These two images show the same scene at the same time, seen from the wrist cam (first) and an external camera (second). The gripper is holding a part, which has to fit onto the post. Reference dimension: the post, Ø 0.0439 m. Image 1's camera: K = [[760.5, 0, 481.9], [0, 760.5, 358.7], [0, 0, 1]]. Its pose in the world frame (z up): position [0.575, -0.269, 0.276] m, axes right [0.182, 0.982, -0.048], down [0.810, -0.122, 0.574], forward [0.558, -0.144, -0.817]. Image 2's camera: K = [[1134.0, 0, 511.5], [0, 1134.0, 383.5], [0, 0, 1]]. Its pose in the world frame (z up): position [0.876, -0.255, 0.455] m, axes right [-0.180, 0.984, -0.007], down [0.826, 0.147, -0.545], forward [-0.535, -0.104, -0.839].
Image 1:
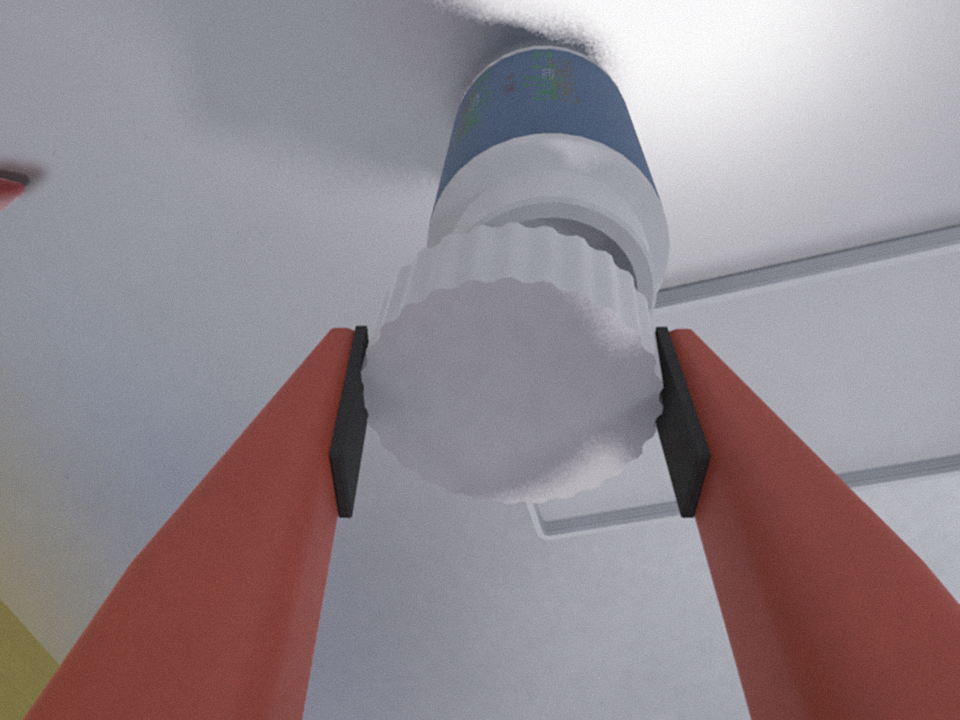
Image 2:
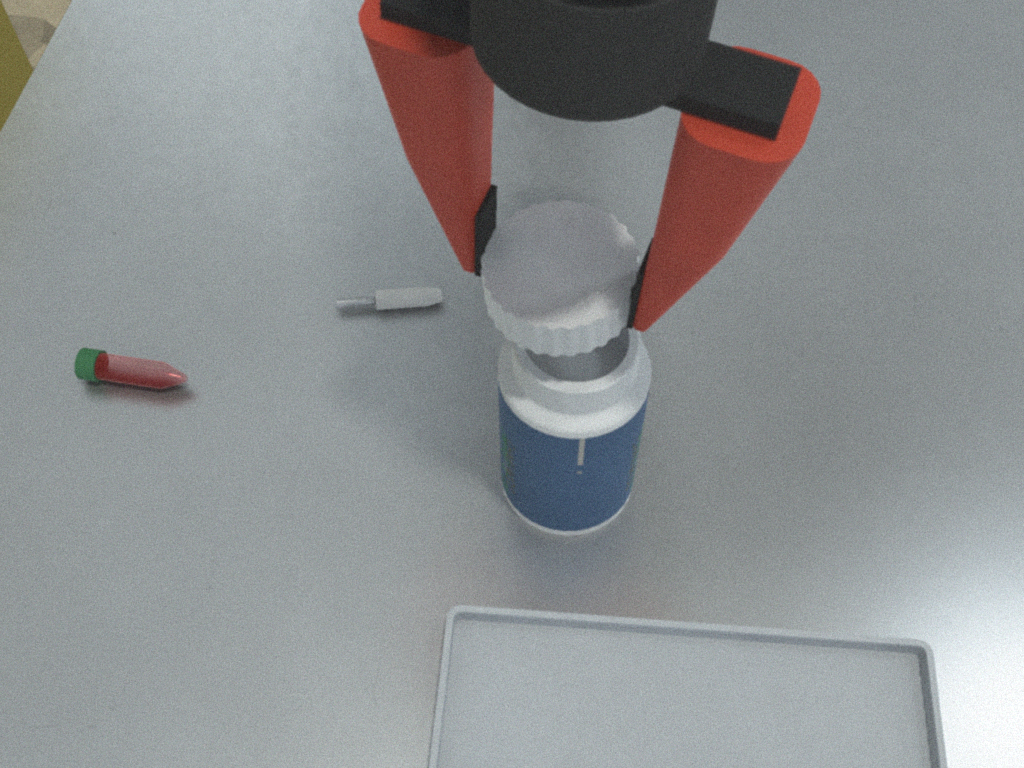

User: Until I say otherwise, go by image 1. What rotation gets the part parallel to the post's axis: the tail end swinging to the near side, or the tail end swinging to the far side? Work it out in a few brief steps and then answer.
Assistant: If it were straight, the part would be seen about 34° from end-on
It's seen about 38° from end-on
Its tail end leans 38 - 34 = 4° to the far side, so its leading end points to the near side
=> Near side
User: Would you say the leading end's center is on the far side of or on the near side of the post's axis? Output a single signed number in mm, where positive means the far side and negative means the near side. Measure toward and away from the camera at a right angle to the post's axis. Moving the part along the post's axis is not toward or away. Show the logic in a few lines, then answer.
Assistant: Image 1: leading end at (513, 344), post at (548, 299)
Image 2: leading end at (561, 291), post at (576, 337)
Let g be the gap along the axis, d the offset away from image 1's camera, and s the offset to the right in image 1
s ≈ -6.8 mm
In image 1 it looks 8.0 mm out along the axis: 0.51 g + 0.86 d + 0.04 s = 8.0
In image 2 it looks 14.7 mm out along the axis: 0.58 g - 0.79 d - 0.19 s = 14.7
Solving: g = 20.0 mm, d = -2.3 mm
=> -2.3
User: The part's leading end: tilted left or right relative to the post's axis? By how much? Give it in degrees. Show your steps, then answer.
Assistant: Leading end at (513, 344)
10 mm back along its center line: (511, 380)
If it were straight, that would be at (512, 377)
The difference has a component of 1.9 px left
At about 5.85 px/mm, that's 1.9 / 5.85 = 0.3 mm
Its tail end leans asin(0.3 / 10) = 2° that way, so its leading end points right
=> Right, 2 deg
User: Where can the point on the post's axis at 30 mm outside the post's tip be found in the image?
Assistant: (552, 387)
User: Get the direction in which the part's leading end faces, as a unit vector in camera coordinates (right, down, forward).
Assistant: [0.08, -0.63, 0.77]
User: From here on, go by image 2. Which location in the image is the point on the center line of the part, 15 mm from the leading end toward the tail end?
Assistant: (560, 264)
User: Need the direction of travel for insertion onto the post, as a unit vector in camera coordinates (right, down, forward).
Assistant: [0.01, 0.54, 0.84]
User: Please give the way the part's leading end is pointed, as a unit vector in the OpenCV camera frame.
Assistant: [0.06, 0.50, 0.87]
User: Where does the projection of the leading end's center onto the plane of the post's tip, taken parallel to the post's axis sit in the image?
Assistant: (559, 327)
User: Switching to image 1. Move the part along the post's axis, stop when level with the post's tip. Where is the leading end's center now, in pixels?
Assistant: (515, 289)
